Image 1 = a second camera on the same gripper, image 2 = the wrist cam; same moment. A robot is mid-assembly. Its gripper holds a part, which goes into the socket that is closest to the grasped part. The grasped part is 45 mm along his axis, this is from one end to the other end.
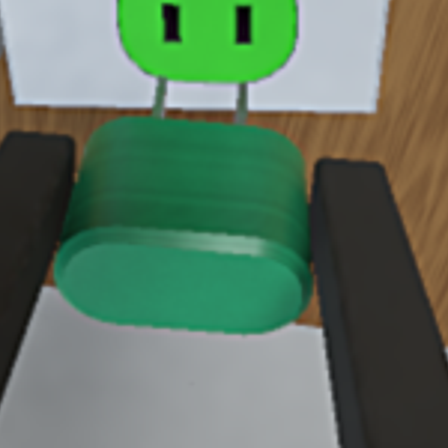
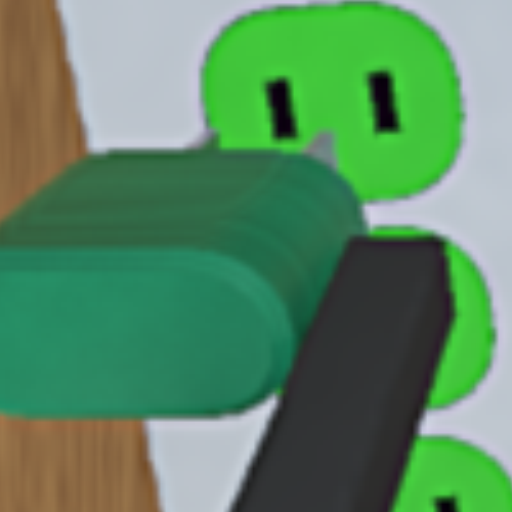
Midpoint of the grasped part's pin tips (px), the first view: [201, 94]
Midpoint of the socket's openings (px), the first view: [207, 24]
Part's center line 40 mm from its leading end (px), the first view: [185, 262]
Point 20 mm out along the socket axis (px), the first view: [200, 90]
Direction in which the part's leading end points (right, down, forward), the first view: [0.04, -0.57, 0.82]
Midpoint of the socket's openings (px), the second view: [332, 106]
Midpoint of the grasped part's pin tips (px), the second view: [273, 155]
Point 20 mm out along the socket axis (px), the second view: [279, 152]
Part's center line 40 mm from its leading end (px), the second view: [124, 316]
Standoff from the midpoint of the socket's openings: 21.2 mm
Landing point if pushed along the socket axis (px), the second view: [330, 105]
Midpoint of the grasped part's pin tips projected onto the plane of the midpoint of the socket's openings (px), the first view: [208, 24]
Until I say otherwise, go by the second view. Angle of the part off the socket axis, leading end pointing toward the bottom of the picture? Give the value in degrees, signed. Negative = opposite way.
-4
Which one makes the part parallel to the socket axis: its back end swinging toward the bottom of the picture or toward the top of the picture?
Up
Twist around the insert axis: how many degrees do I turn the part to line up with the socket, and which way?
5°, counterclockwise
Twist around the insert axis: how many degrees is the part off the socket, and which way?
5°, clockwise
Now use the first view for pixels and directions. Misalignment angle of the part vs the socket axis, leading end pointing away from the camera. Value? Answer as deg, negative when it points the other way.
4
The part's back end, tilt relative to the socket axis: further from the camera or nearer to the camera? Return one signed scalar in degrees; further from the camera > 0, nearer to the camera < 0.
-4
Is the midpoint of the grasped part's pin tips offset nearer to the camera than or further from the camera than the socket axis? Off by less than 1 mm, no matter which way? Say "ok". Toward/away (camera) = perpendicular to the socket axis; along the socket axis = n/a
ok
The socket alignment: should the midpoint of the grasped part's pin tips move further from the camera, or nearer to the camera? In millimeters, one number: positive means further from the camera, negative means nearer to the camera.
-0.1
